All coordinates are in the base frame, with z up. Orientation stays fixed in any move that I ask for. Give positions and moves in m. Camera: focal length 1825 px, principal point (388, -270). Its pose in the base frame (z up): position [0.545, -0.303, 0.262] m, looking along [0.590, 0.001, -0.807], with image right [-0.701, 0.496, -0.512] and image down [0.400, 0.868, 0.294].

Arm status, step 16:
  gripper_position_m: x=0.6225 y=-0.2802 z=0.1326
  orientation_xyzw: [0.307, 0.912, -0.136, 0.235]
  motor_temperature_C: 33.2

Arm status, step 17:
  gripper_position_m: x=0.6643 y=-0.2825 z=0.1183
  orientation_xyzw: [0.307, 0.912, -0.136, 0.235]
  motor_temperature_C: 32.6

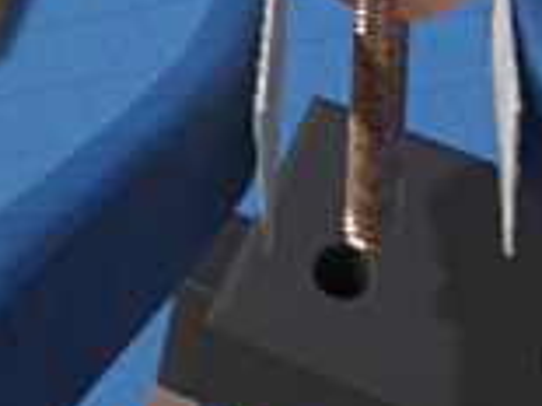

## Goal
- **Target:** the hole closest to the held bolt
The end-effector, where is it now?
x=0.6643 y=-0.2825 z=0.1183
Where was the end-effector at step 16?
x=0.6225 y=-0.2802 z=0.1326
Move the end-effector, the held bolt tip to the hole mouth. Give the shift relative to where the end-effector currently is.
x=0.0142 y=0.0056 z=-0.0074
